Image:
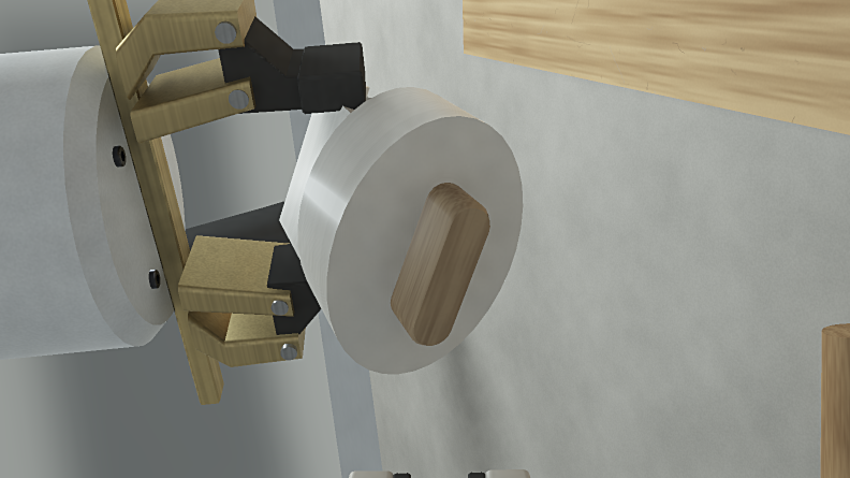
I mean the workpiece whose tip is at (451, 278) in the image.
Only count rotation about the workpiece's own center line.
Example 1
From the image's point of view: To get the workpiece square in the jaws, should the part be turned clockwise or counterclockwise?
counterclockwise

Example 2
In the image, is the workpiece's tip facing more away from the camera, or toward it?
toward

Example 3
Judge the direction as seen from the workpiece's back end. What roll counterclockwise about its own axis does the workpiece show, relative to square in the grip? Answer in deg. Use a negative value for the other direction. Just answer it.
27

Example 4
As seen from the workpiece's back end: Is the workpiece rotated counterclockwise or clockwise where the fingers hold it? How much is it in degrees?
27 deg counterclockwise
